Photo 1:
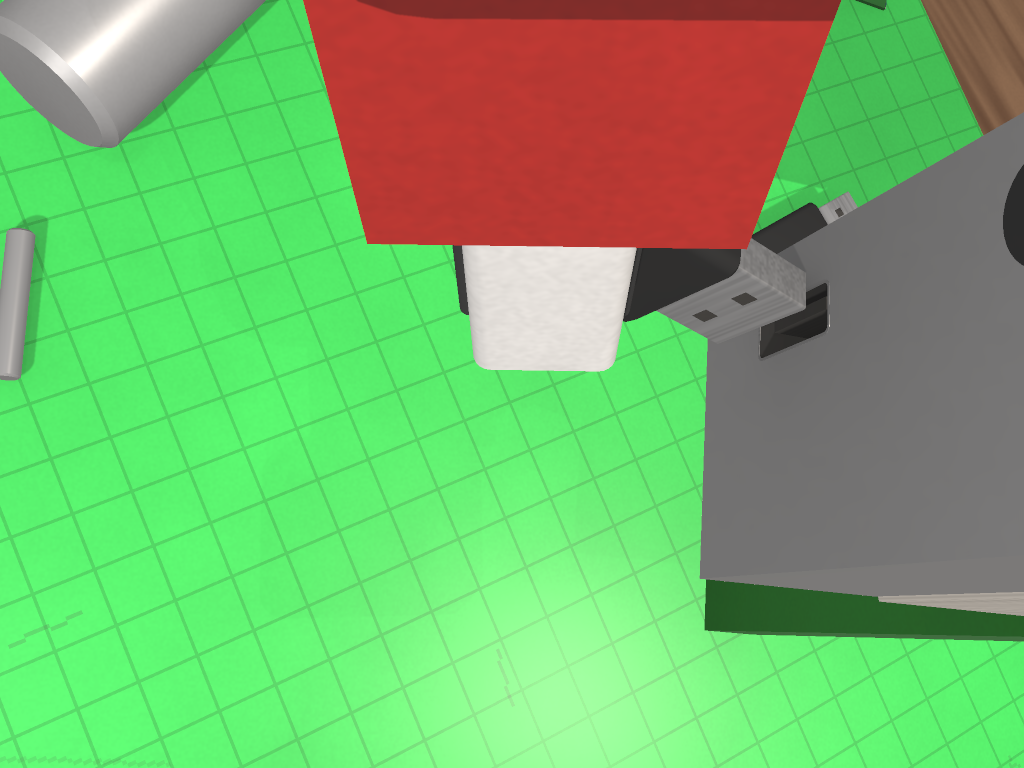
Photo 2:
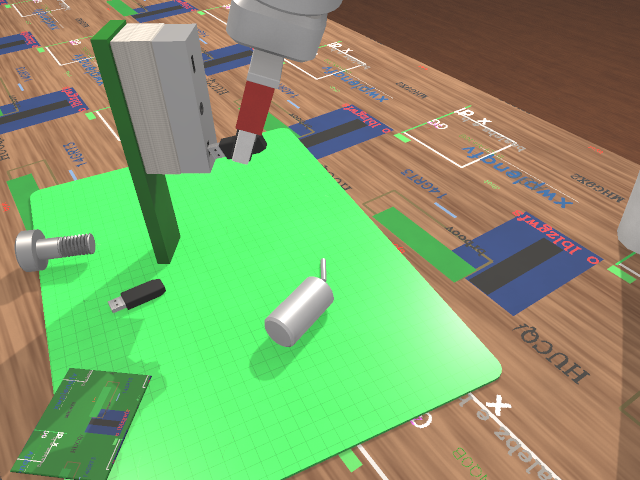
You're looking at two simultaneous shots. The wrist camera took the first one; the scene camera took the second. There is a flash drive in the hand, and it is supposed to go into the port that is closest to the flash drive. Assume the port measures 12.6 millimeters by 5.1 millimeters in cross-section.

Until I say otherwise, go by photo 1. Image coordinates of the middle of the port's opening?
(792, 322)
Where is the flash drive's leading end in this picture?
(761, 309)
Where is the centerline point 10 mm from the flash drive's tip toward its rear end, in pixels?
(696, 271)
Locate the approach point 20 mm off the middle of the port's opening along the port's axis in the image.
(616, 289)
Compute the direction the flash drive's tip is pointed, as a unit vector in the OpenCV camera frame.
[0.78, 0.35, 0.52]
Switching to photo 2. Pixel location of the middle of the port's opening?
(208, 148)
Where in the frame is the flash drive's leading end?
(211, 152)
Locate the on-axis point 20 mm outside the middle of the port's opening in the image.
(233, 148)
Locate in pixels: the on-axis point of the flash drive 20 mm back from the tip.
(233, 147)
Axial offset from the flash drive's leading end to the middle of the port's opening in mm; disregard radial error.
2.3 mm
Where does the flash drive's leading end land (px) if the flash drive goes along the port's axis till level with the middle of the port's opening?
(208, 152)
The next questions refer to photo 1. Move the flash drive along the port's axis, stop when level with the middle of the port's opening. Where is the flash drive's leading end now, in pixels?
(779, 313)
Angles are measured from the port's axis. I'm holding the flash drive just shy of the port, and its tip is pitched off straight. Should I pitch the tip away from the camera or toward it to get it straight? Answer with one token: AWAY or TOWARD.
TOWARD
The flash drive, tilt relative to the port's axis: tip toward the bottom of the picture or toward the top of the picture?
Down
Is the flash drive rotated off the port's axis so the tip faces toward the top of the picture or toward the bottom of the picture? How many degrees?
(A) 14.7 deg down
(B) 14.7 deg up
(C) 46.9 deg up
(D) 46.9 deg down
A
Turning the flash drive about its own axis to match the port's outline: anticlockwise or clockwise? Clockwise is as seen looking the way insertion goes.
Clockwise
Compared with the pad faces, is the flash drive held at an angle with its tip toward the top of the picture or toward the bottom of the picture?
Down
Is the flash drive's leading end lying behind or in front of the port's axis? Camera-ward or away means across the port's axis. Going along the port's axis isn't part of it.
Behind
